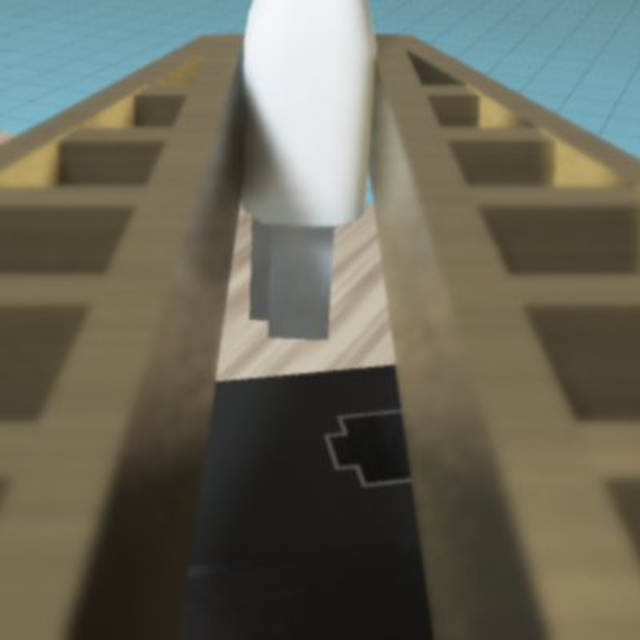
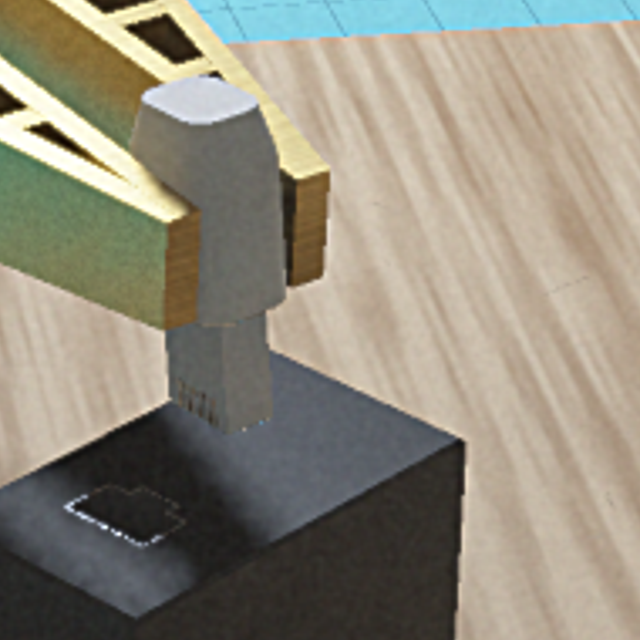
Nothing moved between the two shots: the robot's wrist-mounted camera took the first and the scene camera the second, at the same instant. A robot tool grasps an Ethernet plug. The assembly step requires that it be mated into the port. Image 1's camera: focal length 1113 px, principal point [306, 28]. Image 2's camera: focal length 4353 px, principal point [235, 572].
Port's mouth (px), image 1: [384, 446]
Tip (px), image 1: [298, 310]
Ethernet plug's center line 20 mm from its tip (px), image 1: [305, 150]
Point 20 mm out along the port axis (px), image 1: [388, 283]
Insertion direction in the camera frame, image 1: [-0.01, 0.97, 0.24]
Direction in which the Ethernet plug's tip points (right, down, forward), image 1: [-0.04, 0.94, 0.33]
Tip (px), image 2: [221, 410]
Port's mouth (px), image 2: [126, 515]
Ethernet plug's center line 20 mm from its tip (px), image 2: [210, 257]
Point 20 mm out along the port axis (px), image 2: [127, 368]
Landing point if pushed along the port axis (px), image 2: [218, 510]
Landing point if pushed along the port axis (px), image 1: [297, 417]
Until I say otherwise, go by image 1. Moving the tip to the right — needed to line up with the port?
Yes
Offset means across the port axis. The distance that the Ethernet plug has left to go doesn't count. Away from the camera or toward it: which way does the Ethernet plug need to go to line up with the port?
toward
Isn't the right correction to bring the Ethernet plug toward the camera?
Yes
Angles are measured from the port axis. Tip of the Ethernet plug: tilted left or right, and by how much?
Left by 2°
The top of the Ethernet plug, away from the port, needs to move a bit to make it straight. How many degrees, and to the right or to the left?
2° to the left
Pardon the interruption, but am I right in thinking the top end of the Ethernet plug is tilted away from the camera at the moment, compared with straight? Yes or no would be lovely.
No
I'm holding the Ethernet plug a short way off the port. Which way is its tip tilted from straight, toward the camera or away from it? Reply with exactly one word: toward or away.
away
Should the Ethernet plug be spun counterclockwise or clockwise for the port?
Counterclockwise
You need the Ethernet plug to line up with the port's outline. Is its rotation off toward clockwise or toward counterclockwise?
It's off toward clockwise.
